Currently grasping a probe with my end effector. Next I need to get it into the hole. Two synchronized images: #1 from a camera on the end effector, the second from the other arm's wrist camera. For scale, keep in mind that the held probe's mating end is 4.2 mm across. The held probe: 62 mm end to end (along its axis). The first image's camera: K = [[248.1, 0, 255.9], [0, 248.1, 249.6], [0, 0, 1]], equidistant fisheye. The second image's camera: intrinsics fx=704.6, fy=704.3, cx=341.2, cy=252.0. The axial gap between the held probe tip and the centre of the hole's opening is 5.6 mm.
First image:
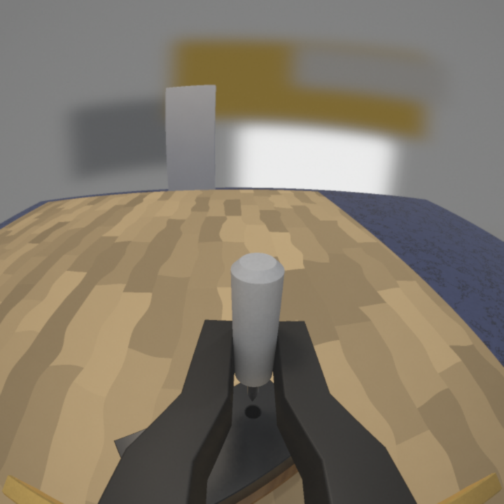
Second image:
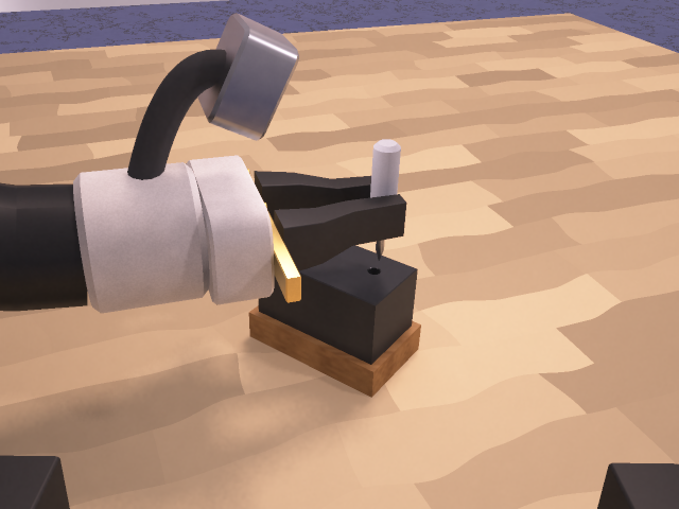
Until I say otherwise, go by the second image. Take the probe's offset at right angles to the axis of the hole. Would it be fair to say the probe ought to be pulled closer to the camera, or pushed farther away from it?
pulled
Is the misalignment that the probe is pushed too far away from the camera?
Yes
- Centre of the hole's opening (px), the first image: (253, 411)
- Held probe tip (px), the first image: (252, 400)
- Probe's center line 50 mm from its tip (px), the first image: (256, 302)
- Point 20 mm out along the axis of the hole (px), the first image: (254, 386)
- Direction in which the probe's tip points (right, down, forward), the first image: [-0.03, 0.90, 0.44]
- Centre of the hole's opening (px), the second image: (374, 270)
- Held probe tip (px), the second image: (379, 260)
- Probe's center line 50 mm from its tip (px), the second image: (385, 167)
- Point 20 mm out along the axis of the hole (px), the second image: (376, 235)
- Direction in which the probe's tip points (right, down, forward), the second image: [-0.03, 0.85, 0.53]
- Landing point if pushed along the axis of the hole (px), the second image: (378, 269)
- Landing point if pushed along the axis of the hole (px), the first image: (252, 406)
